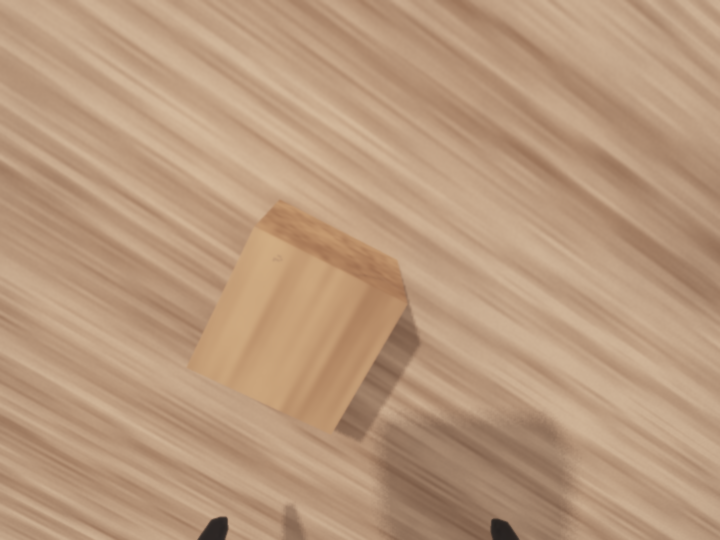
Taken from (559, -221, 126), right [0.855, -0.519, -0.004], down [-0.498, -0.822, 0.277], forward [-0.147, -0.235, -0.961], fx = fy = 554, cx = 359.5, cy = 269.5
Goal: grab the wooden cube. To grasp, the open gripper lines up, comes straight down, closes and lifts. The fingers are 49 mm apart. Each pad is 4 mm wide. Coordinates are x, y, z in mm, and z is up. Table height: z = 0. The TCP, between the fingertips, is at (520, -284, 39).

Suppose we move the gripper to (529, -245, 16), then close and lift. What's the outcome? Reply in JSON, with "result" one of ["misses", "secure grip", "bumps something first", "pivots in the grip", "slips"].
{"result": "secure grip"}
